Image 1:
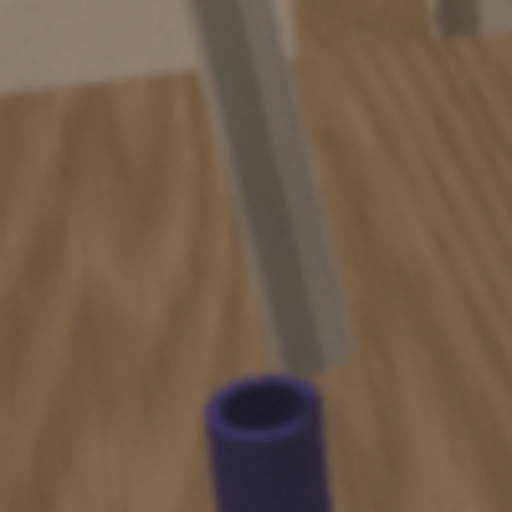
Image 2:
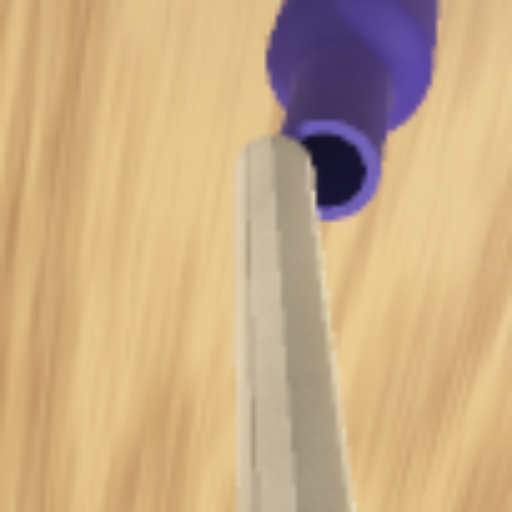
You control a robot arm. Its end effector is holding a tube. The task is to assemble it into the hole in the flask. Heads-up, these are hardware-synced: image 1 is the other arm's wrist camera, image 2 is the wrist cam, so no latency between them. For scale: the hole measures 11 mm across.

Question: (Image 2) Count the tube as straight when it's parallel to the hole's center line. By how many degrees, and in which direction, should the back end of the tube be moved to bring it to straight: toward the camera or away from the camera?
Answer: 5°, away from the camera
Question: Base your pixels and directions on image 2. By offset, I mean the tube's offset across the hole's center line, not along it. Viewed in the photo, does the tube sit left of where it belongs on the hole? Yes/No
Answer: Yes
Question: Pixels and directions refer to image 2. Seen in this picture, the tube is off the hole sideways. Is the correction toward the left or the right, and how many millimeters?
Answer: Toward the right, 6.8 mm
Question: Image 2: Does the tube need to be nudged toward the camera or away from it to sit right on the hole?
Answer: Away from it
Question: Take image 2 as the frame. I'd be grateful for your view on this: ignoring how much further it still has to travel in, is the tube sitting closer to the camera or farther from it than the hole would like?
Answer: closer
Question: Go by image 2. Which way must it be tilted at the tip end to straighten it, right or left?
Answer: right
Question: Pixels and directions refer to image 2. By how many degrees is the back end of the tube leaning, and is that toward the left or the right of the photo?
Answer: 7°, toward the right.
